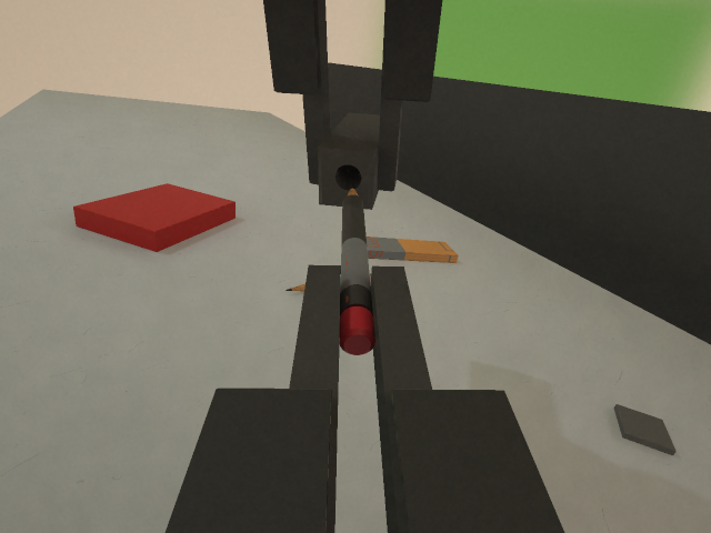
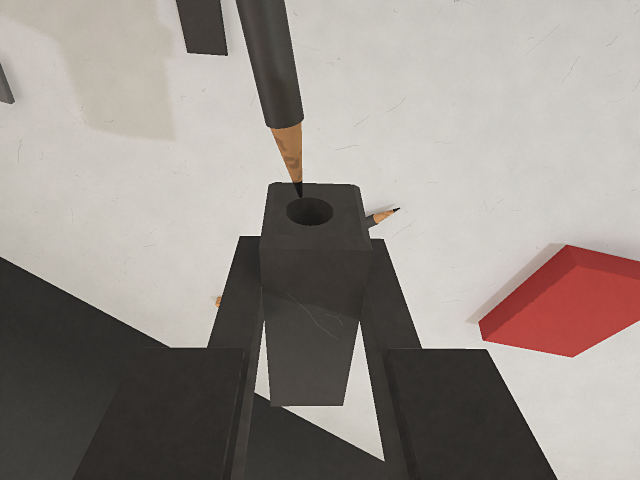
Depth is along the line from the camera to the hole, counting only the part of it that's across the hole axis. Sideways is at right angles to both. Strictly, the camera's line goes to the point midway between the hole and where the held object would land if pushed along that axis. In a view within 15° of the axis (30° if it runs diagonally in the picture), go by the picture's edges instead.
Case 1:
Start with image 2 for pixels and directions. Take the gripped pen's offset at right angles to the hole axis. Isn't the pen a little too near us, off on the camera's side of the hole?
No
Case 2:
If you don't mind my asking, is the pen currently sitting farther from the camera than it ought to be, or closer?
farther
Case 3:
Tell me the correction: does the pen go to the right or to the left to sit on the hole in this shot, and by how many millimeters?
To the right, 2.1 millimeters
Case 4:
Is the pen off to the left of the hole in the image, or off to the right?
It's off to the left.
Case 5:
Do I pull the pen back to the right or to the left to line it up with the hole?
right
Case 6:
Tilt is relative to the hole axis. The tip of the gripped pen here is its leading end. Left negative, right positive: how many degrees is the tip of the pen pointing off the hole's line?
10.7°
